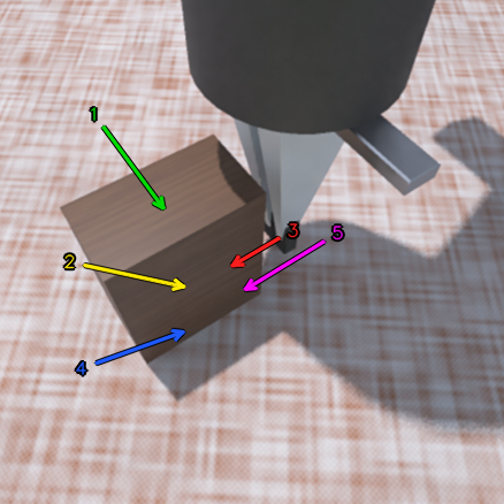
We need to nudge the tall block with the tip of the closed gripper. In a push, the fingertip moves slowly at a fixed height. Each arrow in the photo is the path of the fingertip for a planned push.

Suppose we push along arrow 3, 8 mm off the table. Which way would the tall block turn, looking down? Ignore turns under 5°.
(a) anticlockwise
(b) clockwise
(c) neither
c
